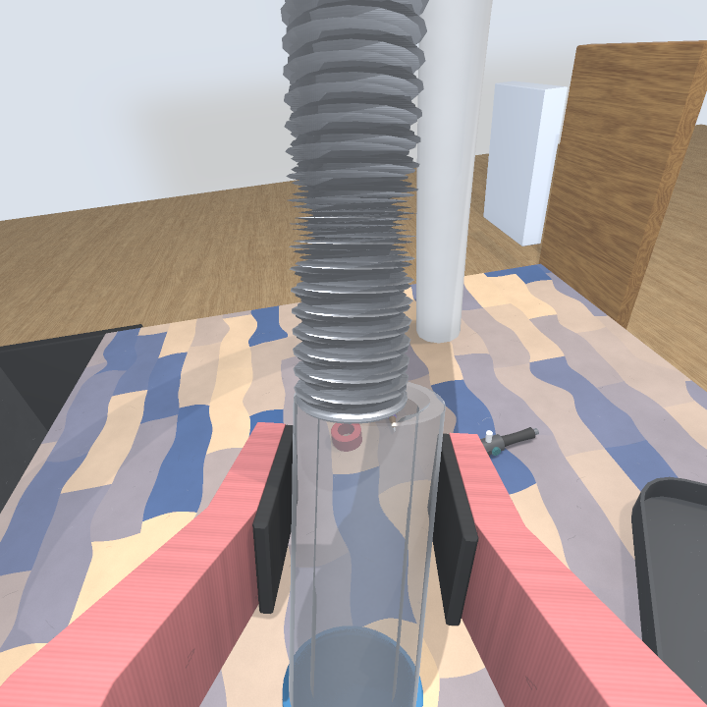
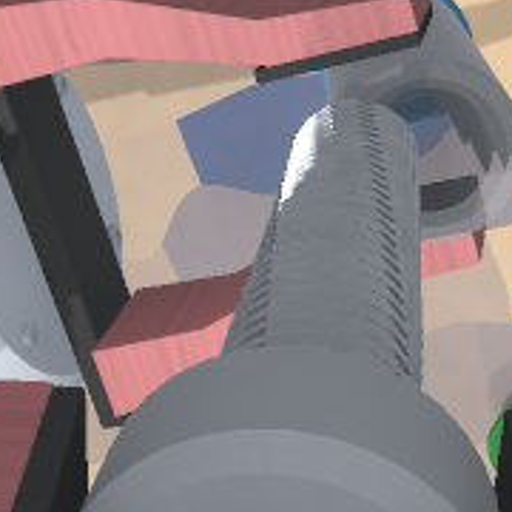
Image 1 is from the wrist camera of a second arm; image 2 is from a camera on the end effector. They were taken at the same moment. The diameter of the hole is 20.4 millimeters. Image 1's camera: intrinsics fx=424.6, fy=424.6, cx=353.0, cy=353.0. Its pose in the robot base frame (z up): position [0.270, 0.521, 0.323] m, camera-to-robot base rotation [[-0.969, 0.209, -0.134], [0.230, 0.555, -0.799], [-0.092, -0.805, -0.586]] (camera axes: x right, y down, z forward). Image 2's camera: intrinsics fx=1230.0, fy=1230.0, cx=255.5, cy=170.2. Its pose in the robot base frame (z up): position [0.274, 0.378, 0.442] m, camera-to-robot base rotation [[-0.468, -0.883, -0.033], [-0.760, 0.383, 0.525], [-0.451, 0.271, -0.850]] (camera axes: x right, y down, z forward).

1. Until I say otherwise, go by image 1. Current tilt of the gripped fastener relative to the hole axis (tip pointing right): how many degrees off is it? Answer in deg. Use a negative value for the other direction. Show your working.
Tip at (351, 400)
50 mm back along its center line: (353, 72)
If it were straight, that would be at (366, 83)
The difference has a component of 12.1 px left
At about 6.88 px/mm, that's 12.1 / 6.88 = 1.8 mm
Its rear end leans asin(1.8 / 50) = 2° that way, so its tip points right
Answer: 2

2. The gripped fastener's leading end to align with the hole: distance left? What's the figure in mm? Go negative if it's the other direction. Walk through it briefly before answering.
Tip at (351, 400), hole at (369, 395)
Gap along the axis ≈ 2.5 mm
Pushed straight in, it lands at (350, 414)
Its miss has a component of 17.5 px left
Scale that way ≈ 5.29 px/mm
Offset = 17.5 / 5.29 = 3.3 mm
Answer: -3.3

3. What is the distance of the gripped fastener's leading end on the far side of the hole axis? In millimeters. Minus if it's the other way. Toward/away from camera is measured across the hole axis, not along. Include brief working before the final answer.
Image 1: tip at (351, 400), hole at (369, 395)
Image 2: tip at (355, 158), hole at (429, 154)
Let g be the gap along the axis, d the offset away from image 1's camera, and s the offset to the right in image 1
s ≈ -3.3 mm
In image 1 it looks -1.1 mm out along the axis: 0.95 g + 0.31 d + 0.01 s = -1.1
In image 2 it looks -10.8 mm across the axis (right is positive): 1.0 d - 0.06 s = -10.8
Solving: g = 2.5 mm, d = -11.0 mm
Answer: -11.0

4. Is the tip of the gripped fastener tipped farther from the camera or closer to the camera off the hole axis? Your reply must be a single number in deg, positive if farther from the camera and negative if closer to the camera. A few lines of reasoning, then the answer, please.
Tip at (351, 400)
50 mm back along its center line: (353, 72)
If it were straight, that would be at (366, 83)
The difference has a component of 11.9 px closer to the camera
At about 2.88 px/mm, that's 11.9 / 2.88 = 4.1 mm
Its rear end leans asin(4.1 / 50) = 5° that way, so its tip points farther from the camera
Answer: 5
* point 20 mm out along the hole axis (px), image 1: (374, 296)
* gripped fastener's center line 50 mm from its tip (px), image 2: (335, 280)
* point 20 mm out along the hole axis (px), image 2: (443, 195)
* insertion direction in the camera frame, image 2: [0.03, -0.30, 0.95]
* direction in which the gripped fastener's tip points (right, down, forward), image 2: [0.12, -0.29, 0.95]
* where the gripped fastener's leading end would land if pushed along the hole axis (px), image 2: (355, 154)

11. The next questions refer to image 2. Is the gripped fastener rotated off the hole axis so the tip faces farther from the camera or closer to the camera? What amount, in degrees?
farther, 2 degrees

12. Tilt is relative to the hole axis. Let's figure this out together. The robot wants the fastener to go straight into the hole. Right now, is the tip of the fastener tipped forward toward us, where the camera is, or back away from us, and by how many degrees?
Back away from us, 2 degrees.
